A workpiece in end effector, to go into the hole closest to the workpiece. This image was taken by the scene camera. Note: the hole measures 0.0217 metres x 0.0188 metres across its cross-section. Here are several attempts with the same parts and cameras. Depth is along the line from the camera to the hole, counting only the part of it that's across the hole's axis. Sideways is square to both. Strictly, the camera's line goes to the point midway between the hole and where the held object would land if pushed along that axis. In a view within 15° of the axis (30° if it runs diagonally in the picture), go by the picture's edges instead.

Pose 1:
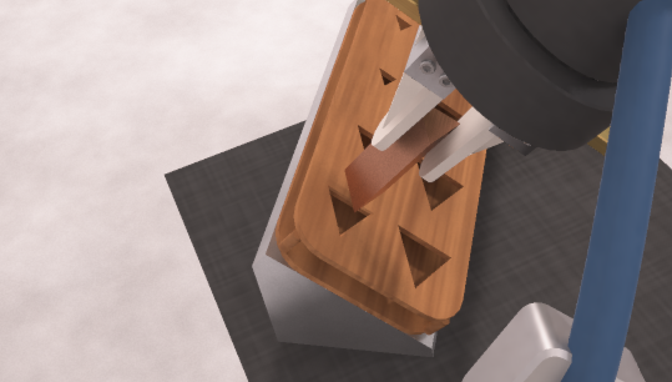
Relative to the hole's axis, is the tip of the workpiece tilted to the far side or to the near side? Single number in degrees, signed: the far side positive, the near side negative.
5.5
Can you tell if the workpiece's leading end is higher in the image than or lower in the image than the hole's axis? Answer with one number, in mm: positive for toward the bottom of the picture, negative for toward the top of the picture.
-3
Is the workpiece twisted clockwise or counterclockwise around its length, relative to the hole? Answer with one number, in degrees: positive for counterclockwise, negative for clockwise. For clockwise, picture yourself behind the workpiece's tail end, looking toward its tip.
0.3
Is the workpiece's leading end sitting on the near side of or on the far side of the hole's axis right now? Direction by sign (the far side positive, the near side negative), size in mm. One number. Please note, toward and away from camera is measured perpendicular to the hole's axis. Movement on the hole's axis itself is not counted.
6
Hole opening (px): [347, 211]
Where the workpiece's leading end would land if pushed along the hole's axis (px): [351, 200]
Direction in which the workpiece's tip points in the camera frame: [-0.51, 0.46, 0.73]

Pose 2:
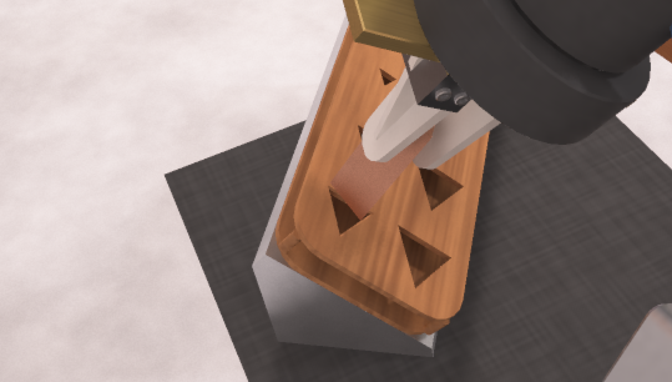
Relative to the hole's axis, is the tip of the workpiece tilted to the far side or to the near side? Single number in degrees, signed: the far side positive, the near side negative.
4.4
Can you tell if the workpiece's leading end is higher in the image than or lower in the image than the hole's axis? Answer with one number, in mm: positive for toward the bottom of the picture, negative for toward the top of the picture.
-3
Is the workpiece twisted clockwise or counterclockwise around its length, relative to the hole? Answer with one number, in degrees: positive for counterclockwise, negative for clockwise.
27.2
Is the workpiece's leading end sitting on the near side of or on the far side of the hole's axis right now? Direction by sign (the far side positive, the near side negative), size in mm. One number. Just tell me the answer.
-4
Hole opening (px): [347, 211]
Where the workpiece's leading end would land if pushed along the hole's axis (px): [338, 210]
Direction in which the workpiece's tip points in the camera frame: [-0.46, 0.53, 0.71]

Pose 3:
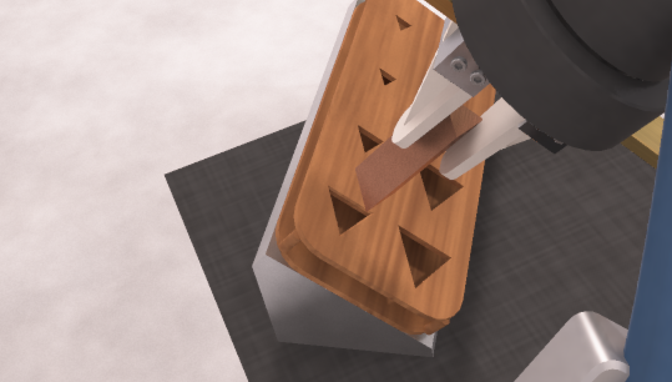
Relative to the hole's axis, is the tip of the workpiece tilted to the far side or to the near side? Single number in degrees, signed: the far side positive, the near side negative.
0.0
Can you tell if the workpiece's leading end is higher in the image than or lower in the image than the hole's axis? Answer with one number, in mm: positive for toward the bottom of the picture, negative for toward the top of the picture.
0
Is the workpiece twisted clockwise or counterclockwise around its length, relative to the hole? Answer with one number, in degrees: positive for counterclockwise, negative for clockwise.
0.0
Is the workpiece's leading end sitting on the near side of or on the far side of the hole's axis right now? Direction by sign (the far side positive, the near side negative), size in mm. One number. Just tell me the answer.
0
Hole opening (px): [347, 211]
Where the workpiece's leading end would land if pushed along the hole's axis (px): [347, 211]
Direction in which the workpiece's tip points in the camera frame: [-0.58, 0.48, 0.66]
